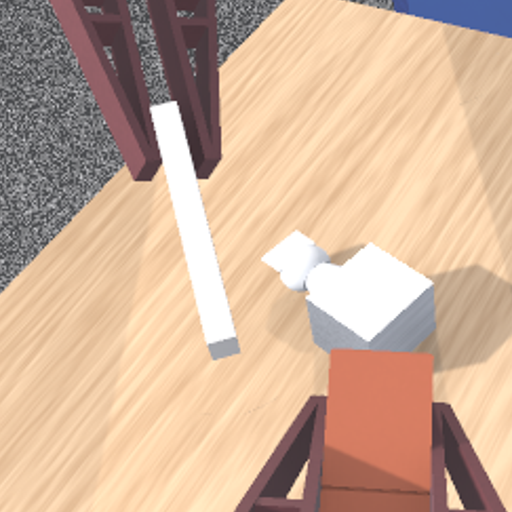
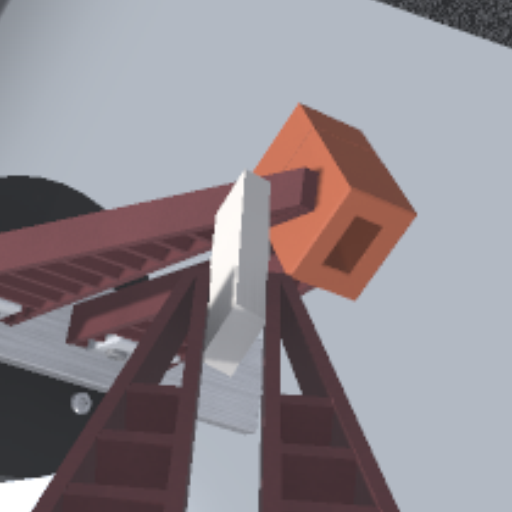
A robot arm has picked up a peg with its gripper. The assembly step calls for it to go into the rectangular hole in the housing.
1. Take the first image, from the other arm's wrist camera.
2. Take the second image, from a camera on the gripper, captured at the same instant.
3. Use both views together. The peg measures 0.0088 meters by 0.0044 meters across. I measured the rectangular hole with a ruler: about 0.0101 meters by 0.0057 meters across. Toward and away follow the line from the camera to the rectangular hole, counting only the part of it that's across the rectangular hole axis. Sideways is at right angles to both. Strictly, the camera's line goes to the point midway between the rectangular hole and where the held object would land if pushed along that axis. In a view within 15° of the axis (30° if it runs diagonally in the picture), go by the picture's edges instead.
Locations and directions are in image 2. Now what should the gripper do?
Tilt the peg's back end 11 degrees right and 17 degrees to the far side, pivoting on its leading end. Move the peg 11.9 mm right and 20.6 mm to the far side. Then slide it straight in.
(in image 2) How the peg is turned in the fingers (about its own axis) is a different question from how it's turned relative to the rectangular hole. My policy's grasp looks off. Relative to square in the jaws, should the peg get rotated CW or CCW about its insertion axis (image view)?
CCW
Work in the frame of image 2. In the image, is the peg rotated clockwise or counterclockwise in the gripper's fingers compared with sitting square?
clockwise
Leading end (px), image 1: (224,348)
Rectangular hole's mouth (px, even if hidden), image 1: (381,367)
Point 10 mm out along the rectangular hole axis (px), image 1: (384,302)
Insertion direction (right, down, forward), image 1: [-0.06, 0.89, -0.44]
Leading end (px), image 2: (243,198)
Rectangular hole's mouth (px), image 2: (353,246)
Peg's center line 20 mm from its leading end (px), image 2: (238,258)
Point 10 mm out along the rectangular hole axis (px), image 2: (375,284)
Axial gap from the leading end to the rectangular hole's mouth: 1.9 mm
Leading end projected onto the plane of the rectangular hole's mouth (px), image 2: (240,191)
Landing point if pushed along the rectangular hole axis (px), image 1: (222,361)
